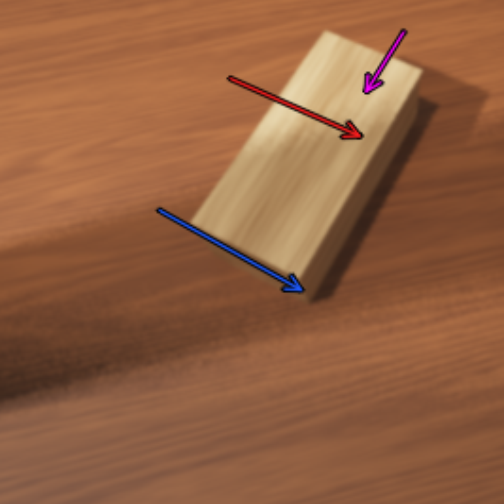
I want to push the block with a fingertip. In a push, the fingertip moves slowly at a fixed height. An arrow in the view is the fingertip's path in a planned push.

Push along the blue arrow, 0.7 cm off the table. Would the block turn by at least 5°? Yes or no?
Yes
